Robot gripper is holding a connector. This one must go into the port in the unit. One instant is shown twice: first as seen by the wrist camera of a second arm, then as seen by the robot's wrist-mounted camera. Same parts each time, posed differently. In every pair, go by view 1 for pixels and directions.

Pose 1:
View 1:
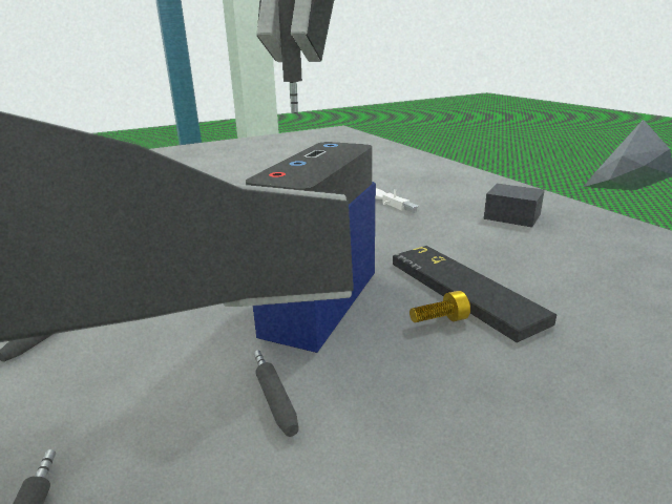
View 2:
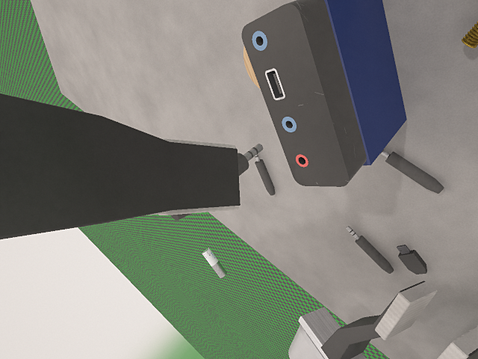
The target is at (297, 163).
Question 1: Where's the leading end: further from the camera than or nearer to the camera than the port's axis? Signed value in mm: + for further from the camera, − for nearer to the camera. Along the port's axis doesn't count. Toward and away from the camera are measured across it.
0.0
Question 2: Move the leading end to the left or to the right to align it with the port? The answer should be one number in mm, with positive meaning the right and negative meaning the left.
0.0
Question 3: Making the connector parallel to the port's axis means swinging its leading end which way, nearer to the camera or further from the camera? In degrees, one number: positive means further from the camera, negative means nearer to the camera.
0
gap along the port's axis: 23.8 mm

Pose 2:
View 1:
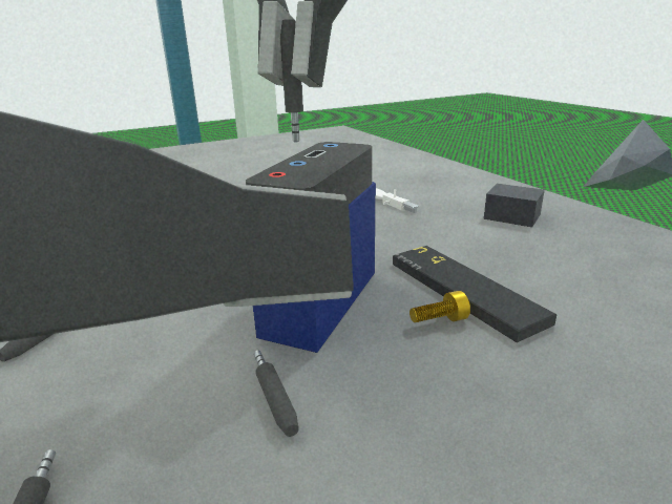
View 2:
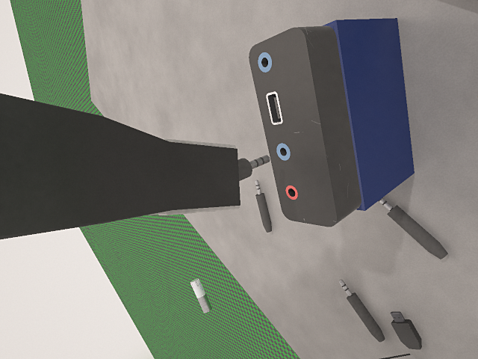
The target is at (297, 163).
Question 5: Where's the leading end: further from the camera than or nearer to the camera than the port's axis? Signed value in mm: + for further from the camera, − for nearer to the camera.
-0.1
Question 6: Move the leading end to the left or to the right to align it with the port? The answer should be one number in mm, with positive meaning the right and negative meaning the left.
+0.1
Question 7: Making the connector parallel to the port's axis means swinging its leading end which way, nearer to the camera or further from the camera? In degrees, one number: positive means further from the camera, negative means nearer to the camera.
0
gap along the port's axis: 10.6 mm

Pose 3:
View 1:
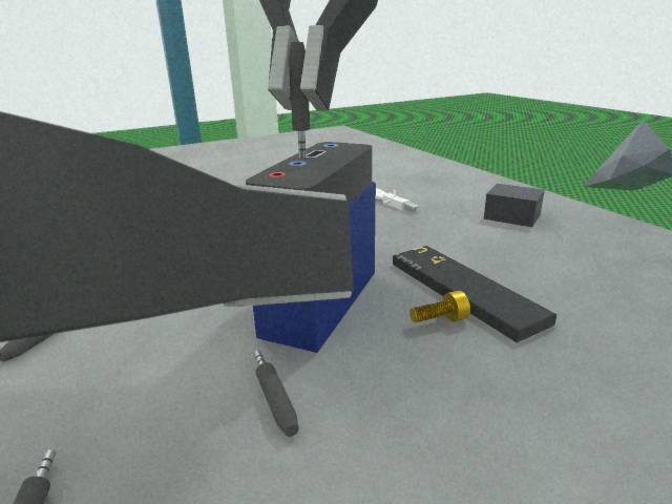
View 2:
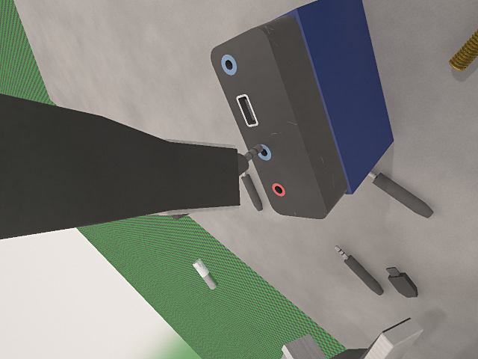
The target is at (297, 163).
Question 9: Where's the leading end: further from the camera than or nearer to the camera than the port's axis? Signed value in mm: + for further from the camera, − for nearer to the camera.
+2.5
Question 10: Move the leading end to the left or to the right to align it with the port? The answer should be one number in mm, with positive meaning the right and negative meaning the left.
-2.6
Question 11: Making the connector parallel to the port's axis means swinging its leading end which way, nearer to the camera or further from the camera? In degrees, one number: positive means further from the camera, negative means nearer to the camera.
+1
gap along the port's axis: 1.7 mm

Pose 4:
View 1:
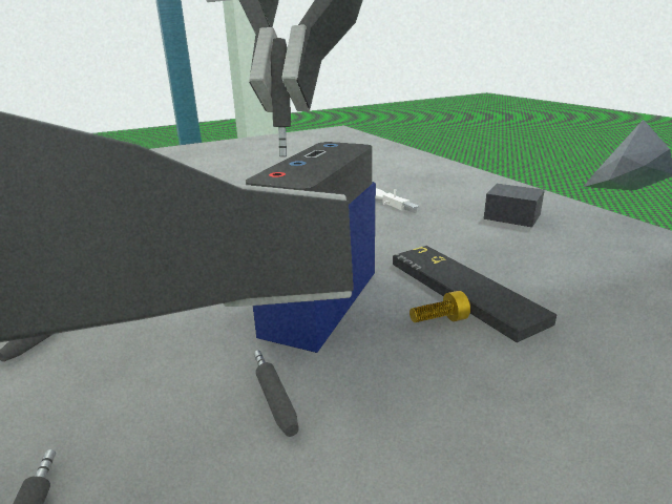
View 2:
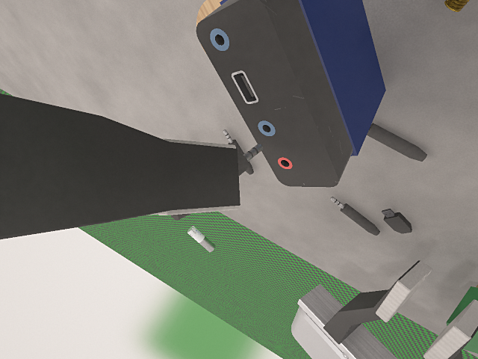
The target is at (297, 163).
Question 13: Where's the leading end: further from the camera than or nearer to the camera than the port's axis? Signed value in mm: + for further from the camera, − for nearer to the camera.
-3.4
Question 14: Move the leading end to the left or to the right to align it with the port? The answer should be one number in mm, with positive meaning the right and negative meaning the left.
+6.8
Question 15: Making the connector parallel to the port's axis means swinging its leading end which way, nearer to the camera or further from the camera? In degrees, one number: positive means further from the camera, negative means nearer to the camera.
+13
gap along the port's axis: 4.3 mm

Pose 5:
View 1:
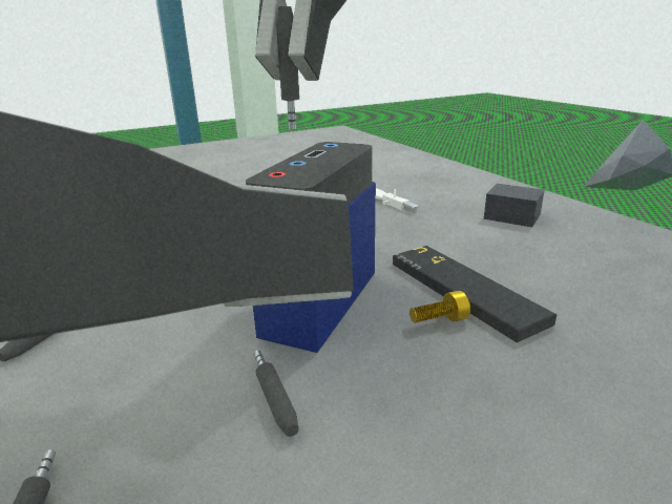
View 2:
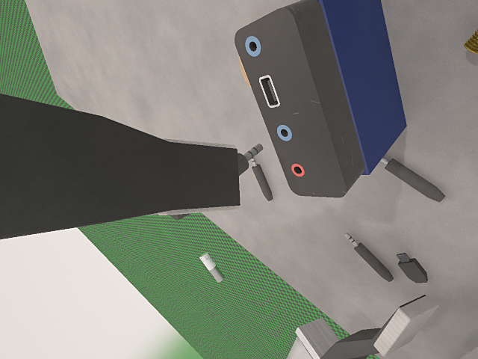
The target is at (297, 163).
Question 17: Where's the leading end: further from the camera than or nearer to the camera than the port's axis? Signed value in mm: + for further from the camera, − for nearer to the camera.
+1.9
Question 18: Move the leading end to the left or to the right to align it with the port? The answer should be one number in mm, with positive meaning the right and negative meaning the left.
+1.5
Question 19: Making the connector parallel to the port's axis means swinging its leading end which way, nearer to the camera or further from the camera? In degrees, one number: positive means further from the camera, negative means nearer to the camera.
0
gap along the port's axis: 15.7 mm
